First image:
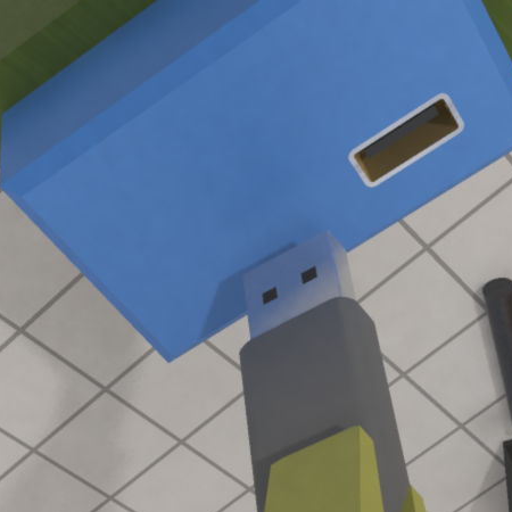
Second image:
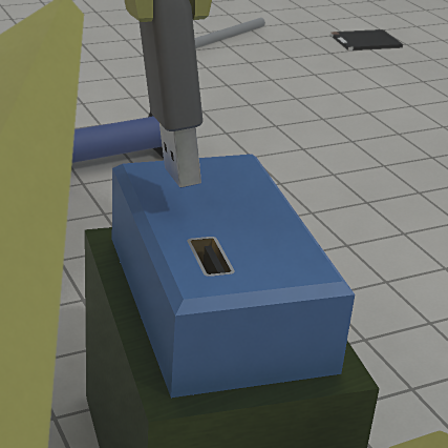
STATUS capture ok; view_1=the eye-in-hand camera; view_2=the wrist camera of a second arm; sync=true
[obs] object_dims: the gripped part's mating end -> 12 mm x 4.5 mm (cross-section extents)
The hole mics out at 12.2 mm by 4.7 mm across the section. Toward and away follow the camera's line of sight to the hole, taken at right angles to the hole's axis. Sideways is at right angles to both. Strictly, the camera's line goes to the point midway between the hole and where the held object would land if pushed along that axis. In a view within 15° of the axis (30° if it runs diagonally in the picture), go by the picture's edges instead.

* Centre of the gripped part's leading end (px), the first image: (293, 262)
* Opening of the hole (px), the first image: (406, 141)
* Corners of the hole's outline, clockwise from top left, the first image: (352, 155), (442, 96), (459, 127), (371, 183)
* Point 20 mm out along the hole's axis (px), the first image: (452, 230)
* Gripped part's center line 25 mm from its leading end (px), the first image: (321, 427)
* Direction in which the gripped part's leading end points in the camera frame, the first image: [-0.09, -0.79, 0.61]
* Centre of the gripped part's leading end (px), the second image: (182, 176)
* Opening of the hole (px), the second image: (210, 255)
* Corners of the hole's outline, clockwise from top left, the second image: (189, 240), (213, 238), (231, 272), (207, 274)
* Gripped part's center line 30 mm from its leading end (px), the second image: (165, 26)
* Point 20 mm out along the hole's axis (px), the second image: (217, 160)
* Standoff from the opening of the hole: 8 mm
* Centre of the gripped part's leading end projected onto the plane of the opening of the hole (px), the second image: (181, 209)
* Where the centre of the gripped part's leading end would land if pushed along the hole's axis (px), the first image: (283, 228)

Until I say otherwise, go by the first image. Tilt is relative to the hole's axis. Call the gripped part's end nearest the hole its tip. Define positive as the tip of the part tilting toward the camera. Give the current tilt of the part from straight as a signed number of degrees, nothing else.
8.3

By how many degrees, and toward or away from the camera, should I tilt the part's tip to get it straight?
8.3 degrees, away from the camera.

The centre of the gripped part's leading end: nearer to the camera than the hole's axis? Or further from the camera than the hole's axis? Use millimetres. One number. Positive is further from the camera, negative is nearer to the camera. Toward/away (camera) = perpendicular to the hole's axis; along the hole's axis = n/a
4

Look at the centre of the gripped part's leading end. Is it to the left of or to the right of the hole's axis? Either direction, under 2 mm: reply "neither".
Left

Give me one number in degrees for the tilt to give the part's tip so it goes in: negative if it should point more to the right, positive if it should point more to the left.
+6.4°

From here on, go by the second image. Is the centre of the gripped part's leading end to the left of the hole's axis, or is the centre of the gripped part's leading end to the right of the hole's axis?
Left

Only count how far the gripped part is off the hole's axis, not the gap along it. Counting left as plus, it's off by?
6 mm

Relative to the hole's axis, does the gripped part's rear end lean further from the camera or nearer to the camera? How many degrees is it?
Further, 5.5°

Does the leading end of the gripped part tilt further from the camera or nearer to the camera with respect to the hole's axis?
Nearer
